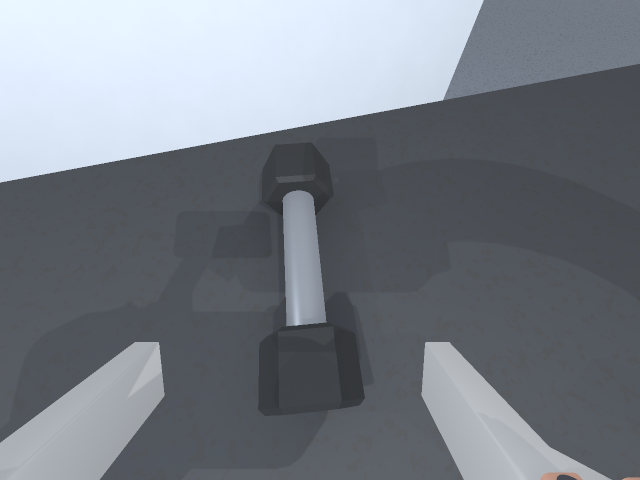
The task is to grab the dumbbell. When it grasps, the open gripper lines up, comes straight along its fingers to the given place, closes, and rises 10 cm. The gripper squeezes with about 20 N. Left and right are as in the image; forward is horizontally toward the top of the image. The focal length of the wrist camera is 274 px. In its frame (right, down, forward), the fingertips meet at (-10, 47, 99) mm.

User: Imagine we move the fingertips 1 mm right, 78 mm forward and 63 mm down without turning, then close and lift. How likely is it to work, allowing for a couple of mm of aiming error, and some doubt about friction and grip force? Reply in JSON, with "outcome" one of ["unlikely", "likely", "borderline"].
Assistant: {"outcome": "likely"}

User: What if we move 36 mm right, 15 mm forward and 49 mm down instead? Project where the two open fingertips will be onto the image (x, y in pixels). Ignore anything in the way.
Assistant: (282, 348) and (455, 348)

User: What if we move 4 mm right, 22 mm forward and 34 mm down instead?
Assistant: (215, 329) and (400, 329)

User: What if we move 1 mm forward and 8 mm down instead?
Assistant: (173, 368) and (417, 368)

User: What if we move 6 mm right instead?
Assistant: (177, 369) and (439, 369)

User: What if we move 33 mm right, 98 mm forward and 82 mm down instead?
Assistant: (290, 244) and (408, 244)

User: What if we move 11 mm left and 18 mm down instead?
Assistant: (155, 373) and (381, 374)

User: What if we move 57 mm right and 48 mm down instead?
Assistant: (320, 379) and (504, 379)

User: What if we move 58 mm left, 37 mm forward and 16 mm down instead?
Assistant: (80, 288) and (276, 288)
